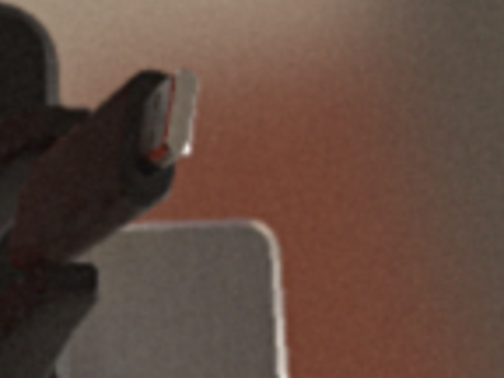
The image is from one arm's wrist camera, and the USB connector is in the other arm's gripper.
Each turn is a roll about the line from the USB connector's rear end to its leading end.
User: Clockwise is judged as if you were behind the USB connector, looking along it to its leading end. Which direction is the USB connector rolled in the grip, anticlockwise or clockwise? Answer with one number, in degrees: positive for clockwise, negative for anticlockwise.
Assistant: -12
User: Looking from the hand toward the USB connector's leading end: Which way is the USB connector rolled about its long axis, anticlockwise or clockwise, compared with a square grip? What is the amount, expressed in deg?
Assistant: 12° anticlockwise
